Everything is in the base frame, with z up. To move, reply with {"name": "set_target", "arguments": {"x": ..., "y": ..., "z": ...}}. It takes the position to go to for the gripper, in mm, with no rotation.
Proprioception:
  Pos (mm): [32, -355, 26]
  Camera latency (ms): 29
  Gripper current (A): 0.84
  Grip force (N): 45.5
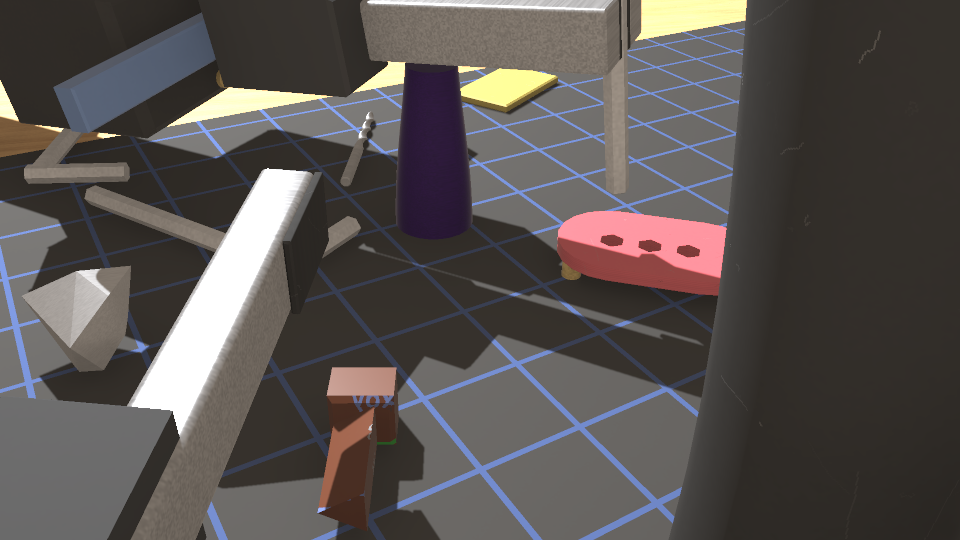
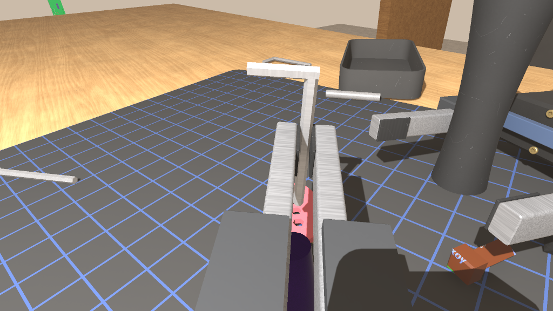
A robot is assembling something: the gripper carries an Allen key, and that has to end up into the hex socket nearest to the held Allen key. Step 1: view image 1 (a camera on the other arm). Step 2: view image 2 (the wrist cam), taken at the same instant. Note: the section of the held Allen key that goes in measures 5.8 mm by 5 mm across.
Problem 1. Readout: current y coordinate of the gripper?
-355
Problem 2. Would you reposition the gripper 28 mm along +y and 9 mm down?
{"name": "set_target", "arguments": {"x": 32, "y": -327, "z": 17}}
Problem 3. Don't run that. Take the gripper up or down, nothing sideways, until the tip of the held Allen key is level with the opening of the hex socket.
{"name": "set_target", "arguments": {"x": 32, "y": -355, "z": 11}}
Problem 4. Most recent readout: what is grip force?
45.5 N
